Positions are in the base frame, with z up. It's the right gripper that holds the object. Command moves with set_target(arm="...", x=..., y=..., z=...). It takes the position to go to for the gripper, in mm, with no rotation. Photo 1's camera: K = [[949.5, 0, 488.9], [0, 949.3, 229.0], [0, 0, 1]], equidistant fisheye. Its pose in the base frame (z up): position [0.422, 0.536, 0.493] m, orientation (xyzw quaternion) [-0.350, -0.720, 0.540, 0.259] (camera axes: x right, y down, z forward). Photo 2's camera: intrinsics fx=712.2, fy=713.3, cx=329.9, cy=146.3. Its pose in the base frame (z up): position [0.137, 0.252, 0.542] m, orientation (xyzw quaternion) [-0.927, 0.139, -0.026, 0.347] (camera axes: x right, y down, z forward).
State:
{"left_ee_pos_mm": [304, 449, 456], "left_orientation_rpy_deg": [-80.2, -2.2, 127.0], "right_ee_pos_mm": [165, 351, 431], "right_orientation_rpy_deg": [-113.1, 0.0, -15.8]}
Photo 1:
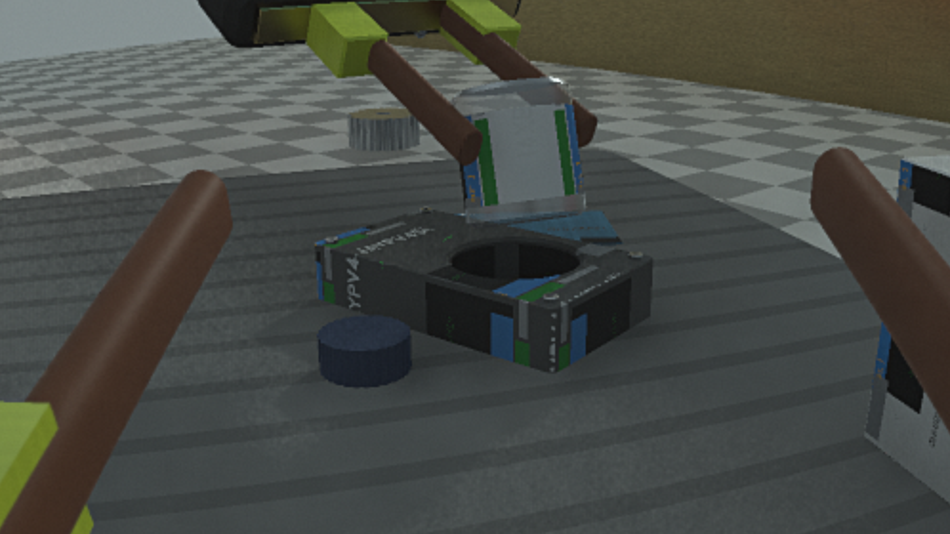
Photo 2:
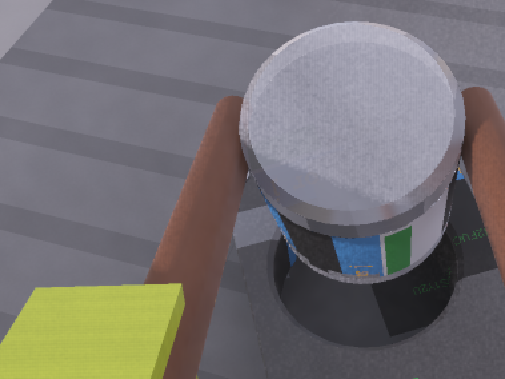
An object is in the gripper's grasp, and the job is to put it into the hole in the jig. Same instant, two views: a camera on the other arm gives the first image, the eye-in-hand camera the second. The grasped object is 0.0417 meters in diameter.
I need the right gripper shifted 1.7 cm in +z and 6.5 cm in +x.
set_target(arm="right", x=230, y=351, z=448)

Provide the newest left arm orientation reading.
[-80.2, -2.2, 127.0]
